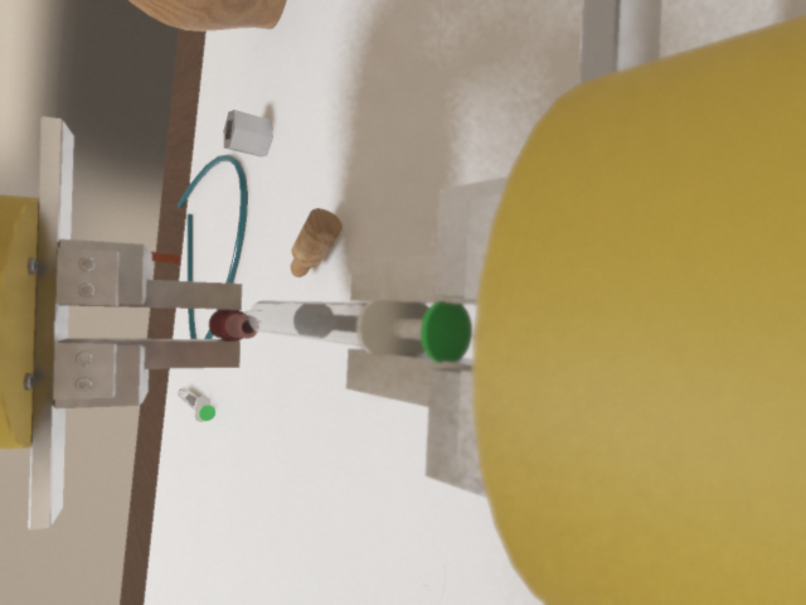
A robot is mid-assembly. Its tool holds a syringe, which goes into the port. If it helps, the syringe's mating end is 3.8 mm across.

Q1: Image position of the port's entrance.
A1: x=248, y=327

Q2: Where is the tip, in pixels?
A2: x=247, y=315

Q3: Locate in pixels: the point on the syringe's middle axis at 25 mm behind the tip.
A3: x=281, y=318

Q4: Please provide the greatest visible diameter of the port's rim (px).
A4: 14 px

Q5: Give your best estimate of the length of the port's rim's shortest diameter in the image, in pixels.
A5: 14 px

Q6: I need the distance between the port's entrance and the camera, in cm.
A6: 18.3 cm

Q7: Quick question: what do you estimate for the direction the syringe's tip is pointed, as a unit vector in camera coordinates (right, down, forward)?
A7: [-0.63, -0.02, 0.78]

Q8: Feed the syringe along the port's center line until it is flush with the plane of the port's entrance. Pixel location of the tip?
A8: x=247, y=315

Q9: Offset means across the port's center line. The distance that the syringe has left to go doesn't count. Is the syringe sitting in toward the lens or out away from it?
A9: in

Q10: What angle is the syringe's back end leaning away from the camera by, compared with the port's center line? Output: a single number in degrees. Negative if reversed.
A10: 1
